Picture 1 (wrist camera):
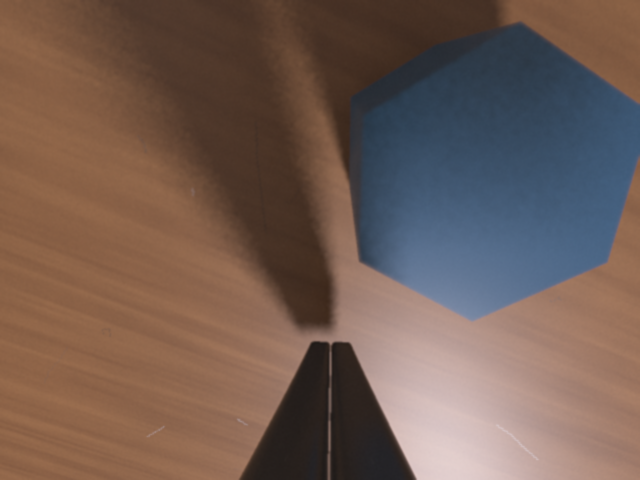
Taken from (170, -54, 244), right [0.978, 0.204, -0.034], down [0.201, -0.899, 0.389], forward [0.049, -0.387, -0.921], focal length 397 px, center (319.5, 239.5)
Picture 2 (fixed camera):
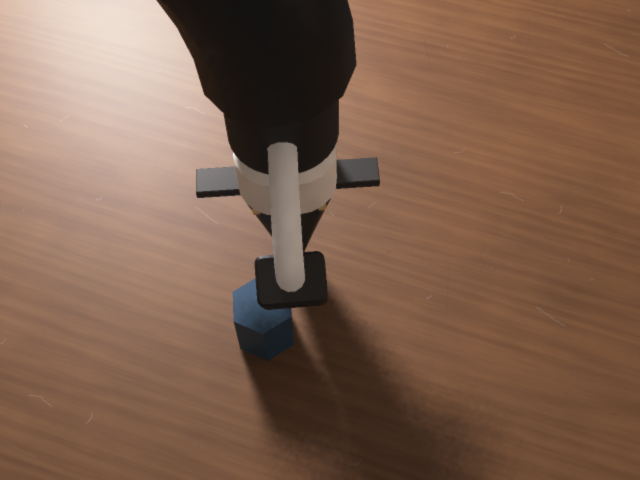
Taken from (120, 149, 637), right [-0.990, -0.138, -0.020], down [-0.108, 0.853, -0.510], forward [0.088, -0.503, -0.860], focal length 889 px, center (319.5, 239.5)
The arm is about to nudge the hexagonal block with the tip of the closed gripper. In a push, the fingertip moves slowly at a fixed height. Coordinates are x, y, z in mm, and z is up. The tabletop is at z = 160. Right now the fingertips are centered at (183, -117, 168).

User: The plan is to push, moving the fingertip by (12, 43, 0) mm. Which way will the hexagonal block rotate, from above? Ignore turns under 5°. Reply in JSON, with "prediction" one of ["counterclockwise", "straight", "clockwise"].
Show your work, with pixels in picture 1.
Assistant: The push goes from (330, 363) to (433, 208).
In picture 1, it goes mostly up.
The center of mass is at (450, 161). Projected to the push's height, it's at (435, 149).
The push's line passes right of the center of mass.
Pushing up, right of the center of mass, turns it counterclockwise.
Answer: {"prediction": "counterclockwise"}
